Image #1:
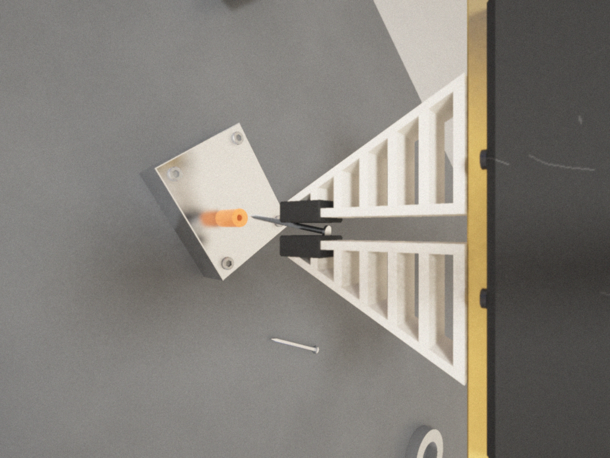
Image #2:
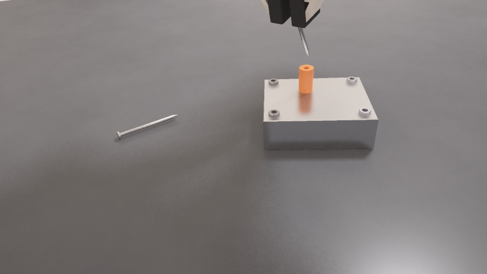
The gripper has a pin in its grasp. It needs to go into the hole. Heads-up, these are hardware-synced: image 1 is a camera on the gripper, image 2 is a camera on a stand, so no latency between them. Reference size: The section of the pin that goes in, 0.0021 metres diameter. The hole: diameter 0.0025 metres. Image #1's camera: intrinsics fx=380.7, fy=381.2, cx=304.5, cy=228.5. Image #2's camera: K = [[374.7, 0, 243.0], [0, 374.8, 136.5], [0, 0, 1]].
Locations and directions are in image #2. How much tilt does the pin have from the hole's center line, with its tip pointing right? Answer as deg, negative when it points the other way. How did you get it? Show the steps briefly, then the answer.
Tip at [308, 55]
10 mm back along its center line: [303, 39]
If it were straight, that would be at [309, 37]
The difference has a component of 5.6 px left
At about 2.01 px/mm, that's 5.6 / 2.01 = 2.8 mm
Its back end leans asin(2.8 / 10) = 16° that way, so its tip points right
=> 16
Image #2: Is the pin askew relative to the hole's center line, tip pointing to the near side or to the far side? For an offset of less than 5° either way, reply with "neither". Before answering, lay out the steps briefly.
Tip at [308, 55]
10 mm back along its center line: [303, 39]
If it were straight, that would be at [309, 37]
The difference has a component of 1.1 px to the near side
At about 0.7 px/mm, that's 1.1 / 0.7 = 1.6 mm
Its back end leans asin(1.6 / 10) = 9° that way, so its tip points to the far side
=> Far side
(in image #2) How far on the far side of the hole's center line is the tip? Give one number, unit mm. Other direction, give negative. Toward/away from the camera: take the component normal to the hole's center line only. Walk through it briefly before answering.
Image #2: tip at [308, 55], hole at [306, 67]
Image #1: tip at [249, 215], hole at [240, 217]
Let g be the gap along the axis, d the offset away from image #2's camera, and s the offset to the right in image #2
s ≈ 0.7 mm
In image #2 it looks 6.1 mm out along the axis: 0.91 g + 0.41 d = 6.1
In image #1 it looks 3.7 mm out along the axis: 0.55 g - 0.76 d - 0.34 s = 3.7
Solving: g = 6.8 mm, d = -0.2 mm
=> -0.2
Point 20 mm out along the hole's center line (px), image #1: [269, 216]
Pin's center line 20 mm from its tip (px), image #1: [290, 224]
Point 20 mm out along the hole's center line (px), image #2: [308, 30]
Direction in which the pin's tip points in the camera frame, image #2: [0.35, 0.71, 0.61]
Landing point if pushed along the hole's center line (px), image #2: [307, 67]
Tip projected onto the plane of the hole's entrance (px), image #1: [240, 215]
